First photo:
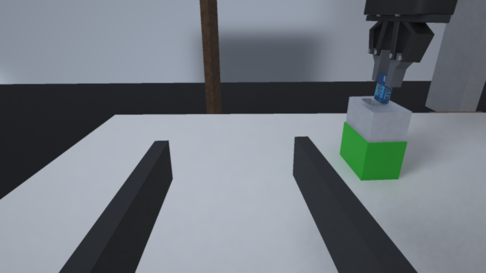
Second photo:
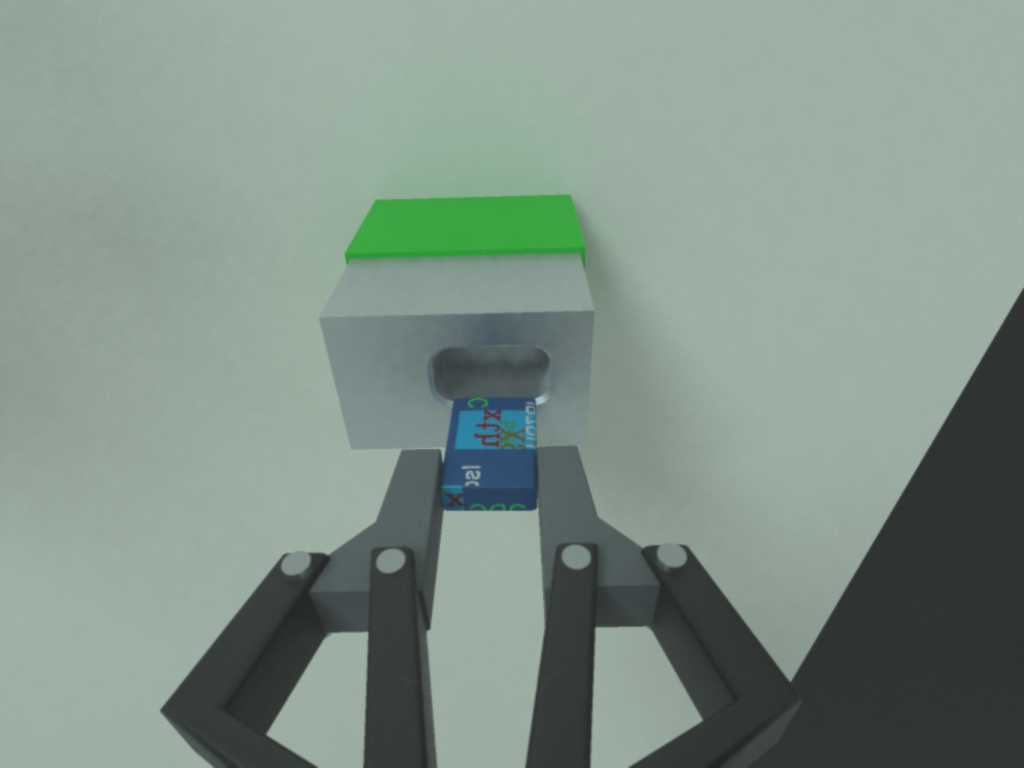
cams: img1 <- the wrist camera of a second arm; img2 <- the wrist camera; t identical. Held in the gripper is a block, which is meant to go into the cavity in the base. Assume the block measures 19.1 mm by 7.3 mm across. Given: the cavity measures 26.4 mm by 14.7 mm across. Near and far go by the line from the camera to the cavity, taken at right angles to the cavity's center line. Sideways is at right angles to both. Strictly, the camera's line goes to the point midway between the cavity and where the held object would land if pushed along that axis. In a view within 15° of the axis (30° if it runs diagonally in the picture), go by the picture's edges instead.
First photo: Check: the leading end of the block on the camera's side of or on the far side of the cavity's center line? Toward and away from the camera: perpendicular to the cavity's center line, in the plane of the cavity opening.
far side

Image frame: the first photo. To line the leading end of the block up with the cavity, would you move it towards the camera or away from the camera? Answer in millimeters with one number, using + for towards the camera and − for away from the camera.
4

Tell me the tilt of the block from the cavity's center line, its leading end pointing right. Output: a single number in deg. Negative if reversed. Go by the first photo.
-3

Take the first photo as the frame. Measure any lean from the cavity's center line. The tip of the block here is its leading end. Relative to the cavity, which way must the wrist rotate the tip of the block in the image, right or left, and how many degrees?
Right, 3 degrees

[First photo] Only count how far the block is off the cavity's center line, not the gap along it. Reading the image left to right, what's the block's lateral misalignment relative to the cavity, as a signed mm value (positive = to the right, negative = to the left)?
+7 mm

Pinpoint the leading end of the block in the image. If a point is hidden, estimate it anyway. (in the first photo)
[380, 101]

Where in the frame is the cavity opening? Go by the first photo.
[372, 101]

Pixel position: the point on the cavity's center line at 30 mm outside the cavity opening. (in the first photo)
[378, 73]

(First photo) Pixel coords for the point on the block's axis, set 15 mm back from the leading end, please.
[384, 87]

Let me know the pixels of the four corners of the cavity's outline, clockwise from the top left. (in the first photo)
[360, 98], [373, 98], [386, 105], [372, 105]

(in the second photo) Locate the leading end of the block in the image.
[495, 408]

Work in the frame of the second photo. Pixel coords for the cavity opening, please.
[491, 377]

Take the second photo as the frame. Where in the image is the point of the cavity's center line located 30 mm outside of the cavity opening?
[488, 470]

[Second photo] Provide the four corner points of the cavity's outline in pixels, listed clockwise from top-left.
[429, 351], [551, 348], [550, 402], [436, 404]

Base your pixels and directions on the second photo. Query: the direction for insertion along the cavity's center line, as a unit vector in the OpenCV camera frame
[-0.01, -0.58, 0.82]

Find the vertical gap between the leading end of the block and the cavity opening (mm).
1 mm

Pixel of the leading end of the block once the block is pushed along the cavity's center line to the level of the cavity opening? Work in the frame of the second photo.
[495, 407]

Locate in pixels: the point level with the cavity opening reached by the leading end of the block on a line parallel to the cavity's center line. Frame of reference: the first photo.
[380, 101]

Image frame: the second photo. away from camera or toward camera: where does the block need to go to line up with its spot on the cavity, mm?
toward camera, 8 mm

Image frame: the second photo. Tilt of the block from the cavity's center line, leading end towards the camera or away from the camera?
towards

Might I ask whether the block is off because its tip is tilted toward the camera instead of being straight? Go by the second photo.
Yes
